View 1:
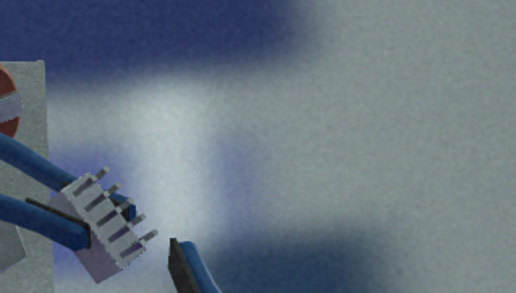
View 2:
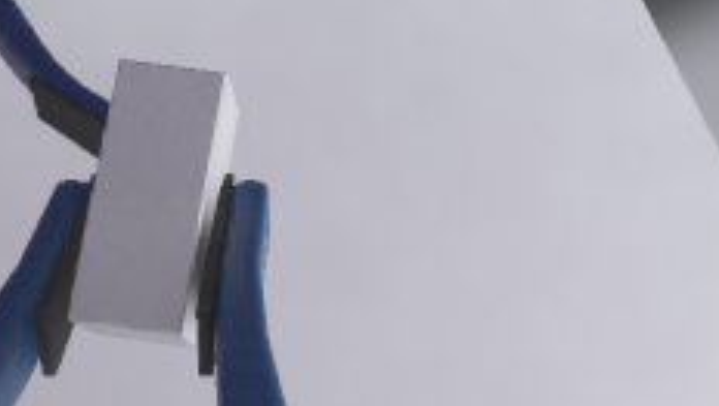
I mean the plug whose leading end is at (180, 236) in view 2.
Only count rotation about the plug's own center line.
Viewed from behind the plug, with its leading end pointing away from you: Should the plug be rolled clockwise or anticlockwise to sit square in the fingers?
Anticlockwise
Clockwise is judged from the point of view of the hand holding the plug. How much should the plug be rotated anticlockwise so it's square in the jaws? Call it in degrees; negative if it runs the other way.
8
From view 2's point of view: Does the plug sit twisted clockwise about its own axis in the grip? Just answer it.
Yes
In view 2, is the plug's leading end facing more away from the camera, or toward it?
Away
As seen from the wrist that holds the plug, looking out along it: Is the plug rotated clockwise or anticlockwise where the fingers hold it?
Clockwise
